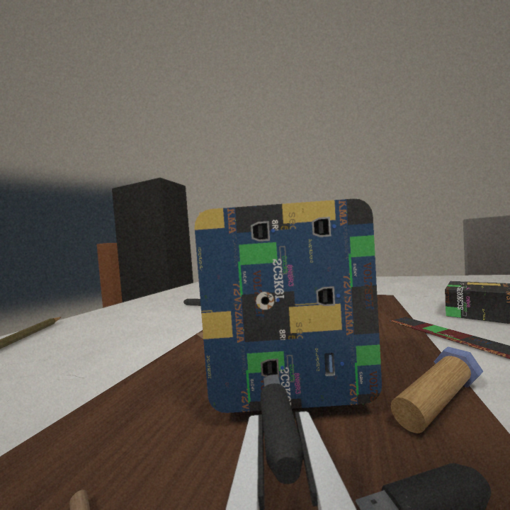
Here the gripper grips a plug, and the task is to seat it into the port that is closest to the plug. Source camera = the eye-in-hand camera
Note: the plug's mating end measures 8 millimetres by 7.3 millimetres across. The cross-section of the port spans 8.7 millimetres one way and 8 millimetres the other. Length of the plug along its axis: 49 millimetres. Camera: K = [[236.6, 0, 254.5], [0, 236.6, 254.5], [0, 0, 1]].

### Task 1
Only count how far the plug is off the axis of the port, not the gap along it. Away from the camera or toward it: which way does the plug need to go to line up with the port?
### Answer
toward
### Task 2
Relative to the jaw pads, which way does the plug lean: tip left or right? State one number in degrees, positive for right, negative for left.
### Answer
-3
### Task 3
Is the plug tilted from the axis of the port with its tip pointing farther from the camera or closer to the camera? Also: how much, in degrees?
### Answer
Farther, 3°
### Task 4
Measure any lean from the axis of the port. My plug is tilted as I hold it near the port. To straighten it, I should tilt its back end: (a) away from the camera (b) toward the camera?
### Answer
a
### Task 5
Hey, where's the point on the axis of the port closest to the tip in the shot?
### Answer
(271, 378)
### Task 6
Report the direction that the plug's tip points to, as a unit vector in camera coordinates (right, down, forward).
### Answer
[-0.03, 0.01, 1.00]
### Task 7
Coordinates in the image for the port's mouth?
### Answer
(269, 368)
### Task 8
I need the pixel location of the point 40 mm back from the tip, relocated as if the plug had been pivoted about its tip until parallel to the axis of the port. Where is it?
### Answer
(278, 451)
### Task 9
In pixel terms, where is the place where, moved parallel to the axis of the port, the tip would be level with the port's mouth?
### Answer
(270, 372)
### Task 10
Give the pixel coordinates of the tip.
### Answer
(271, 382)
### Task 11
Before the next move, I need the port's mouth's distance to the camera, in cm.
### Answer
14.4 cm
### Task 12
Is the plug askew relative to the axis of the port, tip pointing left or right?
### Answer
Left
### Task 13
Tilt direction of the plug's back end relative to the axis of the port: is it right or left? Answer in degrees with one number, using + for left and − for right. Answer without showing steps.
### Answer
-2
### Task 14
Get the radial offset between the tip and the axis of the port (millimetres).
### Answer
2.3 mm
